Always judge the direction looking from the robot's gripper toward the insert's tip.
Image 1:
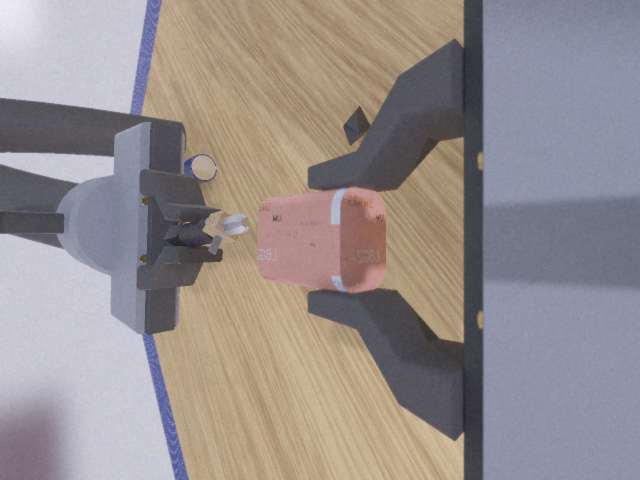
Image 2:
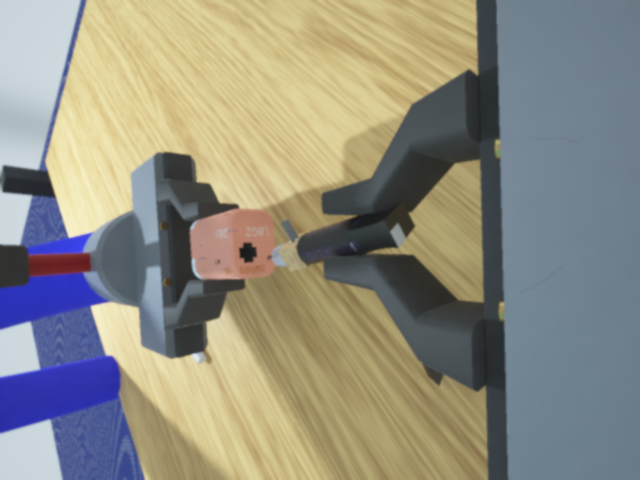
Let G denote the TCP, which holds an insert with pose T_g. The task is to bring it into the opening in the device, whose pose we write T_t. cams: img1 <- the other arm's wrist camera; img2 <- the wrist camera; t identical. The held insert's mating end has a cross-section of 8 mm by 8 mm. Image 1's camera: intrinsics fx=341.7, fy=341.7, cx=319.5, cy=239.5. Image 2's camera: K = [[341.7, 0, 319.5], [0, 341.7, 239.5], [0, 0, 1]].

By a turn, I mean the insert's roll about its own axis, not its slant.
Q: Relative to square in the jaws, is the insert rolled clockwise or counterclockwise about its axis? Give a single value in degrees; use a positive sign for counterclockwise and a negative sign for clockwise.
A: 30
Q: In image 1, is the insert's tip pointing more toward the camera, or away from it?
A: toward
